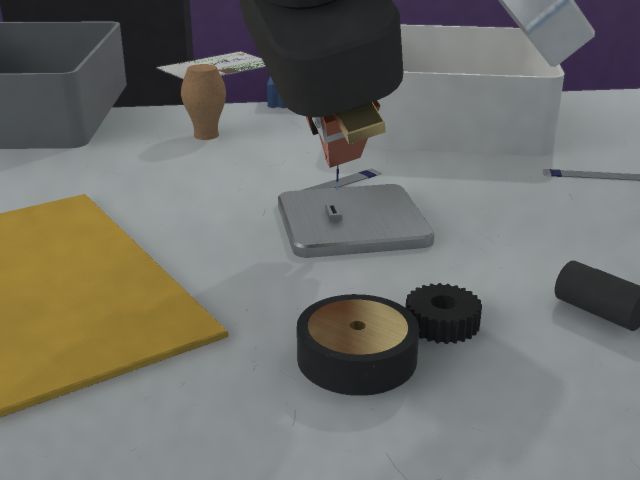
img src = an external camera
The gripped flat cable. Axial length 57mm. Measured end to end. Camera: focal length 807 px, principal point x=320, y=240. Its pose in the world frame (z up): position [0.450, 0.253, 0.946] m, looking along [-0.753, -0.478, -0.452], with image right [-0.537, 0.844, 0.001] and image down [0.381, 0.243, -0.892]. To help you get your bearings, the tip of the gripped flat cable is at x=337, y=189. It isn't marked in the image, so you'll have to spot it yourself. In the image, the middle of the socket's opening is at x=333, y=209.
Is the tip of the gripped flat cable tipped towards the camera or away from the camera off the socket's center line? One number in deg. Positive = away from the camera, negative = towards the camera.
-21
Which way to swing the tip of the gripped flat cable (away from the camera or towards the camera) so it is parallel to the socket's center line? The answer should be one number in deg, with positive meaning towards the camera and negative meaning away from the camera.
-21
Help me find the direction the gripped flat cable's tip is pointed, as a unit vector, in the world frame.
[0.31, 0.17, -0.93]
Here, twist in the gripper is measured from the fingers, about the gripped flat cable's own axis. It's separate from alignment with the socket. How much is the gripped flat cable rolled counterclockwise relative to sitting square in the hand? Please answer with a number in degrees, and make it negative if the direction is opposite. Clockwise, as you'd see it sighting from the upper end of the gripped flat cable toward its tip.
-27
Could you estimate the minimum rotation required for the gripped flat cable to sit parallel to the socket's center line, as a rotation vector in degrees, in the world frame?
[-10, 18, 0]
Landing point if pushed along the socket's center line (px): x=336, y=220
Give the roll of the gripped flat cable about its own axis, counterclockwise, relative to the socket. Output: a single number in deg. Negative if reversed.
-12
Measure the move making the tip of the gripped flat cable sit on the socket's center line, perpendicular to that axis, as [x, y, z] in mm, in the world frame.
[-10.2, -8.1, 0.0]
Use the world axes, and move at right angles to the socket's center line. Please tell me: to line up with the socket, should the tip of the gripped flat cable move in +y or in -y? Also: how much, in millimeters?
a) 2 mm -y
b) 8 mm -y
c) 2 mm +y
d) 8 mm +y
b
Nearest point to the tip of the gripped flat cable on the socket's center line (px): x=333, y=179
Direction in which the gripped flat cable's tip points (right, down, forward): [-0.02, 0.99, 0.10]
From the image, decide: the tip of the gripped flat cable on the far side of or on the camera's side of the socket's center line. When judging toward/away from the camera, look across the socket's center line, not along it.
Camera's side
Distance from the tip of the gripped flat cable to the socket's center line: 13 mm
